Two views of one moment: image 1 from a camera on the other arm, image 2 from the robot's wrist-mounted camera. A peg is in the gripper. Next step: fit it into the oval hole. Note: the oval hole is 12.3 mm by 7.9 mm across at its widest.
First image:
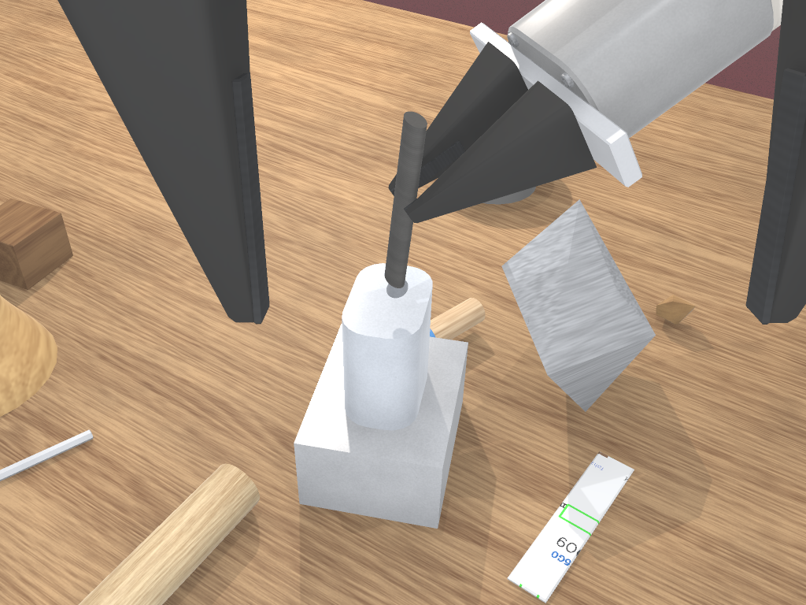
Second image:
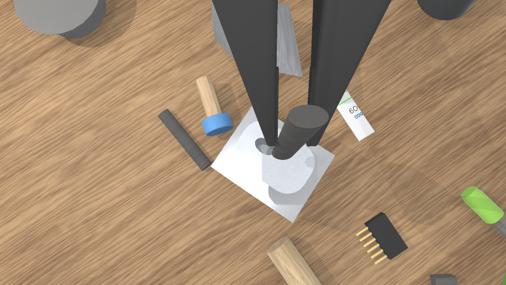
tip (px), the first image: (394, 278)
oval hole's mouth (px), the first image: (397, 287)
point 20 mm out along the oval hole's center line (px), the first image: (398, 243)
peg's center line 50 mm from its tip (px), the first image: (410, 154)
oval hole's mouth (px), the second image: (265, 146)
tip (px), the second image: (282, 153)
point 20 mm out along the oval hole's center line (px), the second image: (264, 141)
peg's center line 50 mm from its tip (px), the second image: (300, 128)
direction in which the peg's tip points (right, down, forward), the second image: [-0.02, 0.21, 0.98]
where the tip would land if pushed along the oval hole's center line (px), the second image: (281, 155)
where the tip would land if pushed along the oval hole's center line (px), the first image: (394, 304)
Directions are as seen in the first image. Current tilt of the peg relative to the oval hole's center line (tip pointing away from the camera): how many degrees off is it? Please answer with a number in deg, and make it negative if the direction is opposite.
1
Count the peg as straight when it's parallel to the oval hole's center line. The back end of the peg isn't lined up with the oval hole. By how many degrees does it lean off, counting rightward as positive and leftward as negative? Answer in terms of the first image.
+5°
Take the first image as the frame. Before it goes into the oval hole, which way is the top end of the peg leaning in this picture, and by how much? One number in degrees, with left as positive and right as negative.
-5°
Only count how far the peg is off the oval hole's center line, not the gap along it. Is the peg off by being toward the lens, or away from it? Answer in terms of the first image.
Toward the lens, 9.9 mm.
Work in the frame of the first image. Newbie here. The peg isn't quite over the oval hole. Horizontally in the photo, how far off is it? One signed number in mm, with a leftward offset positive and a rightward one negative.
+1.1 mm
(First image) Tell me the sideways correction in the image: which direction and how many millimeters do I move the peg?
Right, 1.1 mm
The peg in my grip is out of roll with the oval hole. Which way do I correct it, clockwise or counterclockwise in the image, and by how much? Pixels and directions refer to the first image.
Clockwise, by 33°.
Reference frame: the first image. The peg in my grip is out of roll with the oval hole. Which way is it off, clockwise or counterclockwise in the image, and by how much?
Counterclockwise, by 33°.
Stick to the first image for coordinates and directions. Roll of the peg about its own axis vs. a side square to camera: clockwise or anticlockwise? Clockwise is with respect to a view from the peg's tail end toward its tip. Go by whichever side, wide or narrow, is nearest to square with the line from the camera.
anticlockwise
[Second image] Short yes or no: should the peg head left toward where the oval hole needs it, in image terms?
Yes
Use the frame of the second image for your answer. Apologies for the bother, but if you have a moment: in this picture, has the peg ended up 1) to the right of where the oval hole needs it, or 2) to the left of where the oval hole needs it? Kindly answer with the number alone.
1
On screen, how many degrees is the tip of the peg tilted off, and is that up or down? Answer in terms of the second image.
4°, down
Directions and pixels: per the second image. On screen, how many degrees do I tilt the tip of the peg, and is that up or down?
4°, up
